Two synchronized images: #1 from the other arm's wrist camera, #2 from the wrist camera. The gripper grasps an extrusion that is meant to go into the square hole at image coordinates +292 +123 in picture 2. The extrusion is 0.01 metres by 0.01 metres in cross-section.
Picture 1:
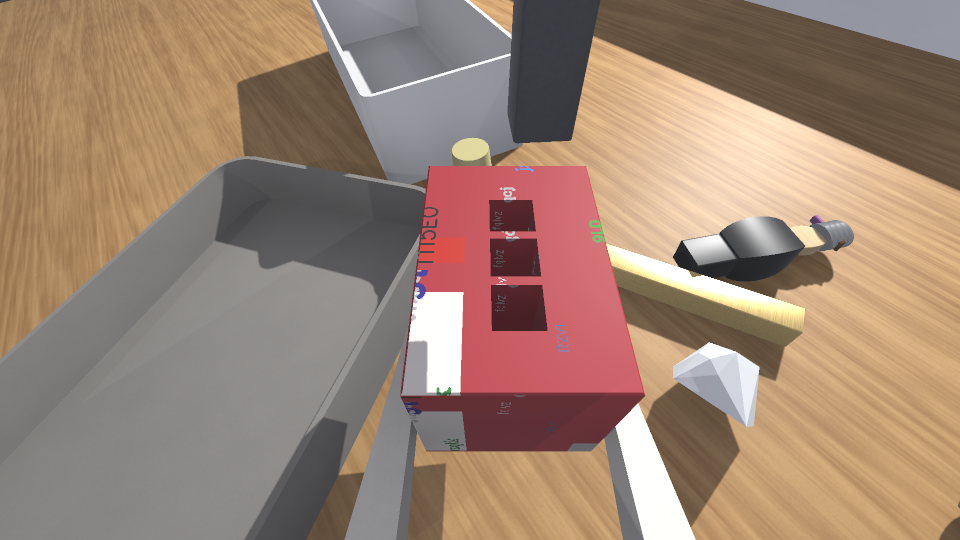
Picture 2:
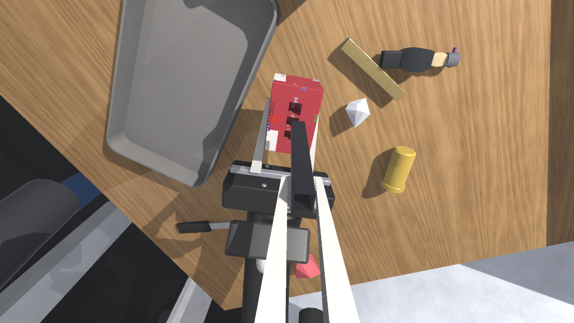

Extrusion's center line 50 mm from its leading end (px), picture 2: (300, 159)

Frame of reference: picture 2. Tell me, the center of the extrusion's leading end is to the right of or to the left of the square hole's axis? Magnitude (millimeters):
Right, 4.3 mm

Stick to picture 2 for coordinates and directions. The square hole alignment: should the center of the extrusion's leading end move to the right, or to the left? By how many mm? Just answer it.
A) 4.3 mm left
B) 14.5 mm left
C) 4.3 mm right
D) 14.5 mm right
A

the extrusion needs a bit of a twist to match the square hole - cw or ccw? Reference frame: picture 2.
cw

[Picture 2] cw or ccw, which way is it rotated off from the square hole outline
ccw

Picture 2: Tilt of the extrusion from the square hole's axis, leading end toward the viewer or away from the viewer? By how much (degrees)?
0 deg

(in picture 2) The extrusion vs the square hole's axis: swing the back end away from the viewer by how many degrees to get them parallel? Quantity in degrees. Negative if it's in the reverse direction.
0
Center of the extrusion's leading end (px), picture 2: (297, 127)
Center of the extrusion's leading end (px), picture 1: (538, 125)
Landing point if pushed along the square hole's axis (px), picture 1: (524, 231)
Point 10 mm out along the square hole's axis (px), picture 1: (518, 225)
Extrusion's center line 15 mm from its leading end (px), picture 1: (550, 31)
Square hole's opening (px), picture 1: (514, 256)

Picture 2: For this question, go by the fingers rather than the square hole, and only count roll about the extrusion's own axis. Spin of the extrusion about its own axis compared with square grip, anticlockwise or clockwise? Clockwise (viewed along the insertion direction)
Clockwise
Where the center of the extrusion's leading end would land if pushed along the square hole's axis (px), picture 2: (296, 115)
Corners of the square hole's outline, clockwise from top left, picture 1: (489, 238), (536, 238), (541, 276), (490, 276)
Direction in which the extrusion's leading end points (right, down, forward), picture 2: [0.01, -0.50, 0.87]

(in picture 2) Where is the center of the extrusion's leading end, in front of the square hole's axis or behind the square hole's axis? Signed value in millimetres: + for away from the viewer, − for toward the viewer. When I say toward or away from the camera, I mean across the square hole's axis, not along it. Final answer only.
-6.9

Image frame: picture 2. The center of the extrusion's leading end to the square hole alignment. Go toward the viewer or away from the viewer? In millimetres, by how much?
Away, 6.9 mm
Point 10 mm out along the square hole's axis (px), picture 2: (292, 127)

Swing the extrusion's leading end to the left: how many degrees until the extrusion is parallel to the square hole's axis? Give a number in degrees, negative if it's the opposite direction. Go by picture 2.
0

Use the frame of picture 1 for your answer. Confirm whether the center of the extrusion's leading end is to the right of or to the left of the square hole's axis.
Right

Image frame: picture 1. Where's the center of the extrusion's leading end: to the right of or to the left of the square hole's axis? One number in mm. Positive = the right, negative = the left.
+1.5
